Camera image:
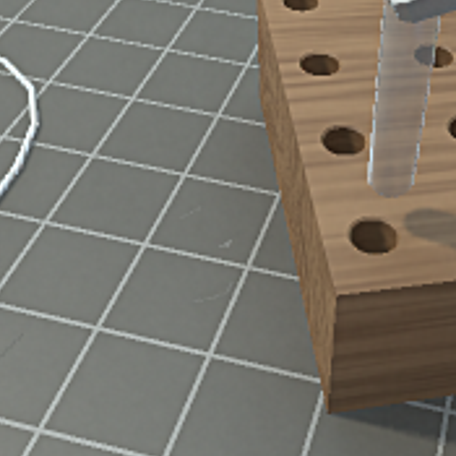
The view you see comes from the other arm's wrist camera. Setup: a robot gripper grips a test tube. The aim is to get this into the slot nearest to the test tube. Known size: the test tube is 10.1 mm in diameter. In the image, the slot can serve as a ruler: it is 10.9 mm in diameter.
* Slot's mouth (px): [374, 234]
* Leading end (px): [390, 180]
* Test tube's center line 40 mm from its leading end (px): [408, 40]
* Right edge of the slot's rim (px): [398, 237]
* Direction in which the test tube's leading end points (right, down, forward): [-0.04, 0.58, 0.81]
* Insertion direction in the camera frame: [-0.06, 0.68, 0.73]
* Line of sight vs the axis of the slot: 44°
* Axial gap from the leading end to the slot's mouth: 11.0 mm
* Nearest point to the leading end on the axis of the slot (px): [378, 199]
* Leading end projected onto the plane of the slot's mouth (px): [386, 215]
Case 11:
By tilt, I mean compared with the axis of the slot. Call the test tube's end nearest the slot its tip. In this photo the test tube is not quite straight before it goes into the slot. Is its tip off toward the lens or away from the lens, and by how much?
Away from the lens, 8°
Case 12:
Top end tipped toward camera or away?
toward
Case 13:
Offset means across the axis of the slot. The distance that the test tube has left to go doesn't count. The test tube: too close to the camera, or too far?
Too far
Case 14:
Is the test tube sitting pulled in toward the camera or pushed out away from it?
Pushed out away from the camera, 6.5 mm.
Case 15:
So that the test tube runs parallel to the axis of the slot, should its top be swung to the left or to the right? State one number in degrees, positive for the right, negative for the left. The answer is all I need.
0
